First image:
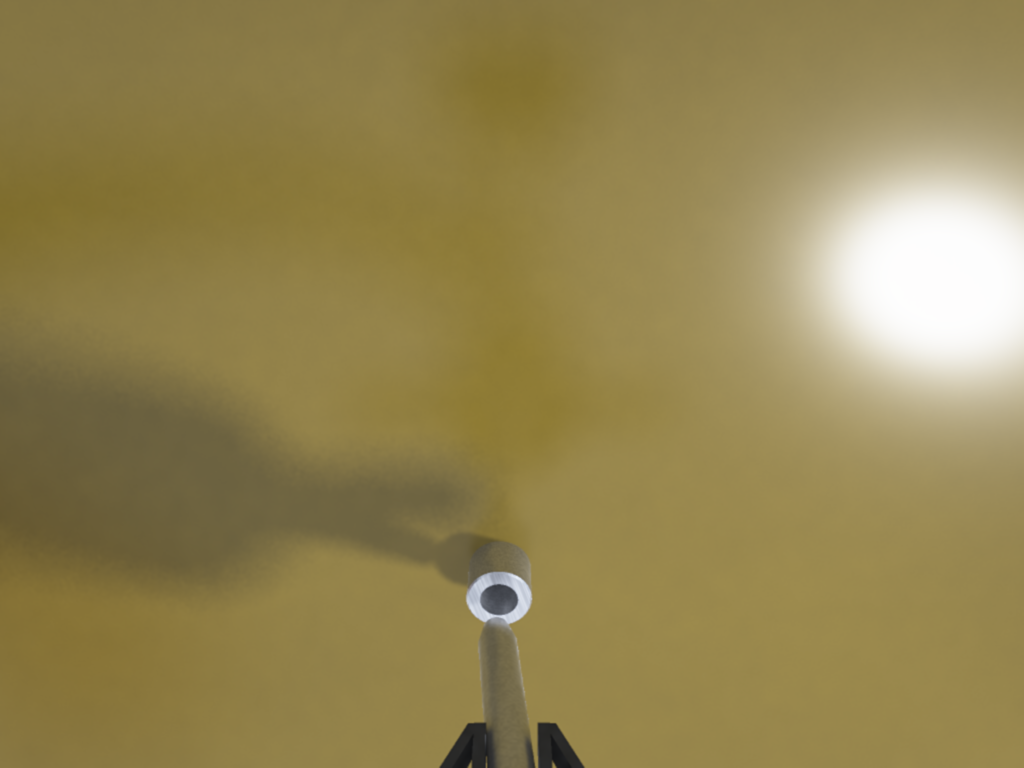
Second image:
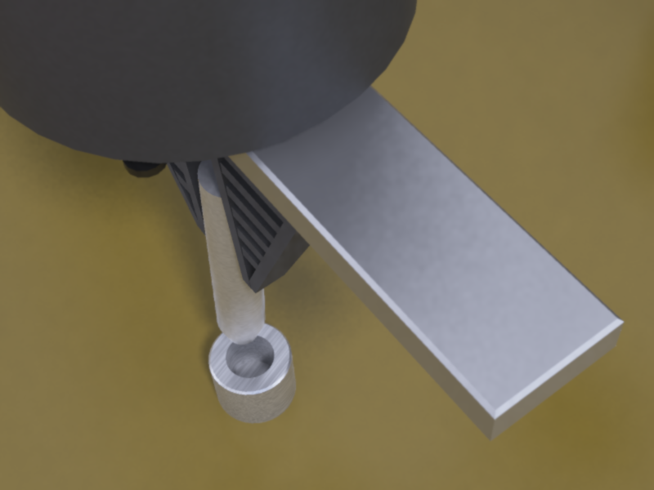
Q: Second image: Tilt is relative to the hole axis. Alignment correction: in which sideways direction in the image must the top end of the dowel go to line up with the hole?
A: Left
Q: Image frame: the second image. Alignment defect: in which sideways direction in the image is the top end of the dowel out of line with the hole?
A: Right
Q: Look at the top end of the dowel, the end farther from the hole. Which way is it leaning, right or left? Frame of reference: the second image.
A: Right
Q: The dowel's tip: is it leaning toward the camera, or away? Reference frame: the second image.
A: away
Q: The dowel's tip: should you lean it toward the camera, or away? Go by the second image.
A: toward
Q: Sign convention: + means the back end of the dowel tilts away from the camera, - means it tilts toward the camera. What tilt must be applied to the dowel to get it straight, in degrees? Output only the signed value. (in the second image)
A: +5
